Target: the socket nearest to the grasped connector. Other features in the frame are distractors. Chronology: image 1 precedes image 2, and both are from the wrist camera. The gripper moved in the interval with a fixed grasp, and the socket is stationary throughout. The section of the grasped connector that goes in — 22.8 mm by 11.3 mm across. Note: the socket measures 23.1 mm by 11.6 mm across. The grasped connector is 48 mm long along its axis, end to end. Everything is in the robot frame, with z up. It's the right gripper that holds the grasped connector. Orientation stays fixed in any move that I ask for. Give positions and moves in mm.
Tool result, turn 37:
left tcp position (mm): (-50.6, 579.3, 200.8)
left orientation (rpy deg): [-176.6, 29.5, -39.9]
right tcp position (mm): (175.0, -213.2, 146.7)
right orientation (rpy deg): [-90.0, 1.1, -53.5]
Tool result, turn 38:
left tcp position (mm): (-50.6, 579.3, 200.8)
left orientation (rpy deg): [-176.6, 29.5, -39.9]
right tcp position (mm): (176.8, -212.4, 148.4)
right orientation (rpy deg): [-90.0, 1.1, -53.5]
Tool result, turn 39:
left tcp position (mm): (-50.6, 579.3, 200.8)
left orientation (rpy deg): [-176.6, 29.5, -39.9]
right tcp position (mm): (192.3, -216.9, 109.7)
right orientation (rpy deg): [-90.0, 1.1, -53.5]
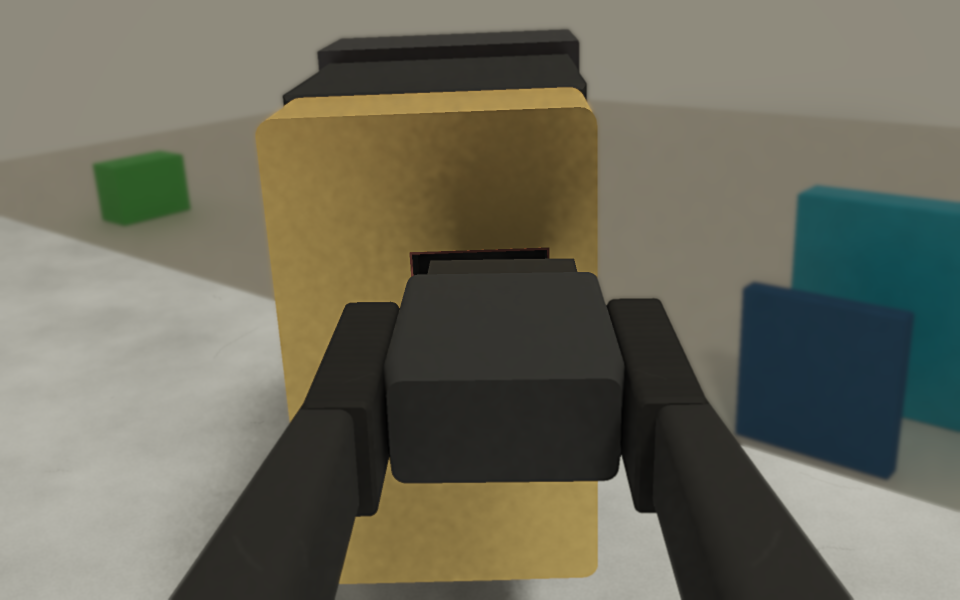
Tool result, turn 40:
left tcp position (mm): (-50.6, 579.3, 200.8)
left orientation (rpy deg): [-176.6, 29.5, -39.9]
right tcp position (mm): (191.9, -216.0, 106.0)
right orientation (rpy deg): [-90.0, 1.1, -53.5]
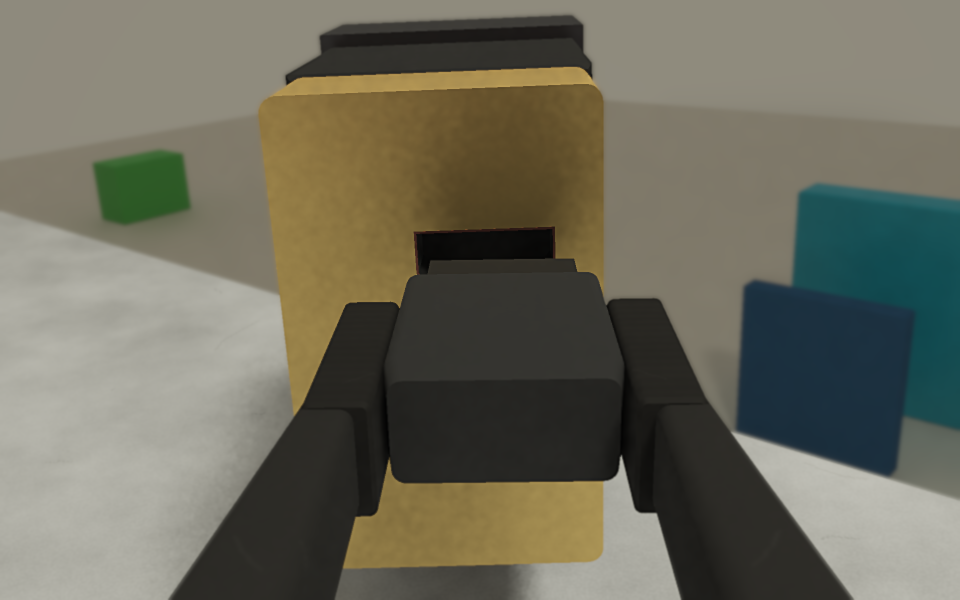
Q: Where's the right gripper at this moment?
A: (191.9, -216.0, 106.0)
